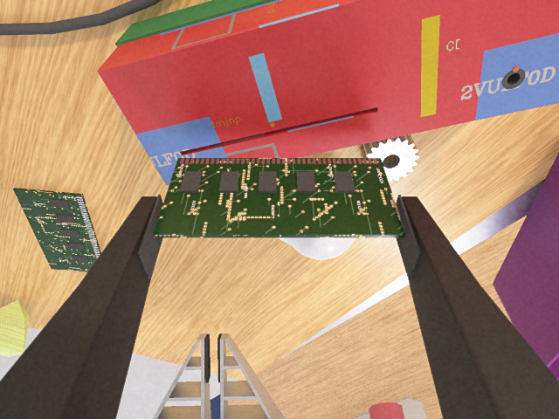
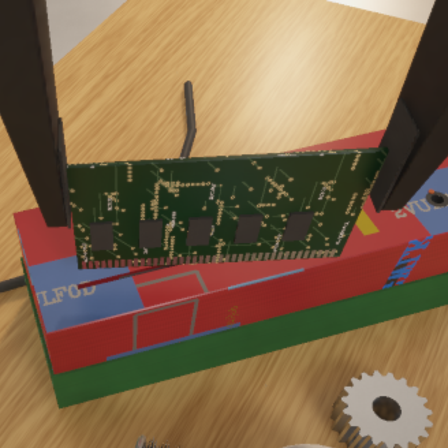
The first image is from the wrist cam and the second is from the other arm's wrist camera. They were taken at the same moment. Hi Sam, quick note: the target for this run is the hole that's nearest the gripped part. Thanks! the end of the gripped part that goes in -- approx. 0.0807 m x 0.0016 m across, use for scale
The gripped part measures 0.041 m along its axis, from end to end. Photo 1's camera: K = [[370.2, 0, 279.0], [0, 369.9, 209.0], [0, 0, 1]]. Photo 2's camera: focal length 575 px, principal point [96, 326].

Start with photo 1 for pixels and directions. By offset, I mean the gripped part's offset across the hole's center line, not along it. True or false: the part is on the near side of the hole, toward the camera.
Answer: False

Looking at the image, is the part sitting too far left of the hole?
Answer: No

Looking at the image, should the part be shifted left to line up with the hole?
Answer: Yes

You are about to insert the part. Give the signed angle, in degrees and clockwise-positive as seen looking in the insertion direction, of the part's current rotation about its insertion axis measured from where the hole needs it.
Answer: +14°

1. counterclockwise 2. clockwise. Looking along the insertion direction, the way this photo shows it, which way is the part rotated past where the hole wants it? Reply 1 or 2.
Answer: 2

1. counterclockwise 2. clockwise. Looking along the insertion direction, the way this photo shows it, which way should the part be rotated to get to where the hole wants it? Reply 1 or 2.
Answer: 1
